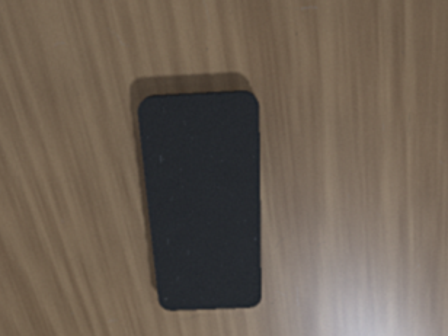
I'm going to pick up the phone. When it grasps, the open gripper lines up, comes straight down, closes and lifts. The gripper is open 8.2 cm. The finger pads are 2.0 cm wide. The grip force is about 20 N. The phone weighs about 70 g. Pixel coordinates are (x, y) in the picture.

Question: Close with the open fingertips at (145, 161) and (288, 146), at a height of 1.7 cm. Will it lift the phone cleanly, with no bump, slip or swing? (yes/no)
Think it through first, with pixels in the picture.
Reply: Way in: clear.
Between the pads: nothing. They close 0.8 cm short of it.
Answer: no
